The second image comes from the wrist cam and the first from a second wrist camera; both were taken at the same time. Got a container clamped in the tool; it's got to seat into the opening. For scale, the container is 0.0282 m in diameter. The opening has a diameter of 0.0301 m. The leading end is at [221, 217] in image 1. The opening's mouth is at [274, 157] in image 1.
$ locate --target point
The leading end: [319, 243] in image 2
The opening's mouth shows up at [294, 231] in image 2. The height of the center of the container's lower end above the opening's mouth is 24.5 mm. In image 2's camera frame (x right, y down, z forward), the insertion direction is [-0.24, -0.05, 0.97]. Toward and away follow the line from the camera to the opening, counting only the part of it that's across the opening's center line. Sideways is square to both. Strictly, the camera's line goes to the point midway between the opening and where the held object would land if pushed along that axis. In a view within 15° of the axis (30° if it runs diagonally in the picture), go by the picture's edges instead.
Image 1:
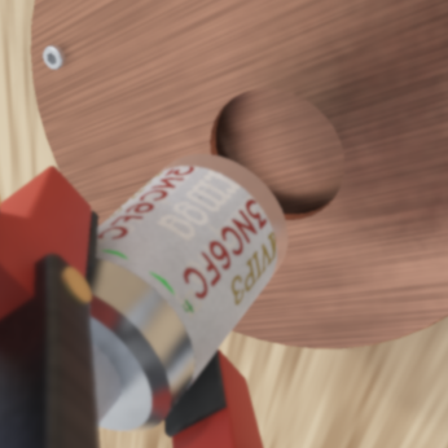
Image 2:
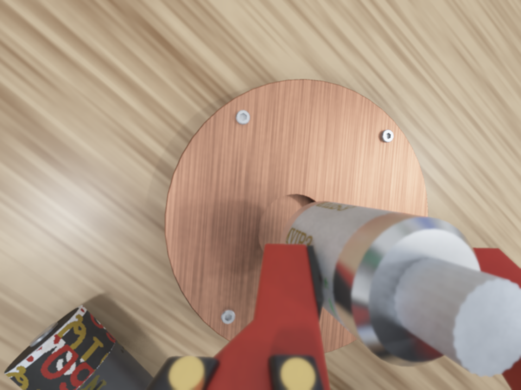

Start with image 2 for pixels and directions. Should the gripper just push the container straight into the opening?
Yes. It's lined up and straight, so slide it straight in.
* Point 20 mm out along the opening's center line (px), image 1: [231, 203]
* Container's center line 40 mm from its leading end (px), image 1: [102, 347]
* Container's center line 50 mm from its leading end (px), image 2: [449, 306]
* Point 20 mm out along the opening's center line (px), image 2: [315, 241]
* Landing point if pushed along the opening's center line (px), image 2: [293, 231]
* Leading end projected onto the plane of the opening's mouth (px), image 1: [275, 159]
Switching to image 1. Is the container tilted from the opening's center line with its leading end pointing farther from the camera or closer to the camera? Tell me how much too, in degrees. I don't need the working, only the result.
0°
